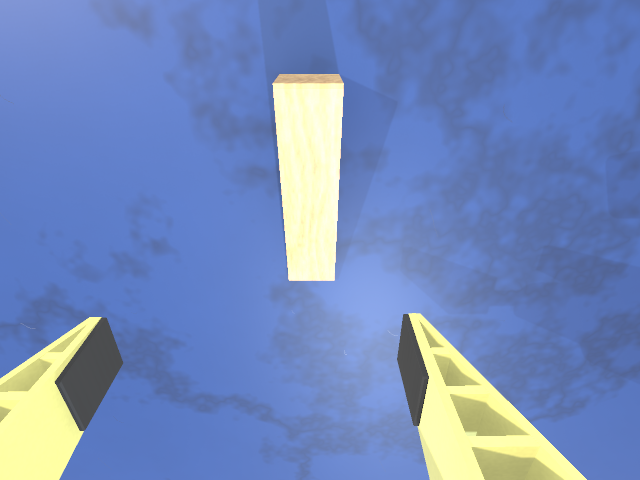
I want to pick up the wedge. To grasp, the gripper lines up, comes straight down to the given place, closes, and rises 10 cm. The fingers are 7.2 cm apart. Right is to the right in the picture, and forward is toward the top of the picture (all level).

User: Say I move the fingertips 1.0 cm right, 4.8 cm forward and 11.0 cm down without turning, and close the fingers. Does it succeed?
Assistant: Yes.
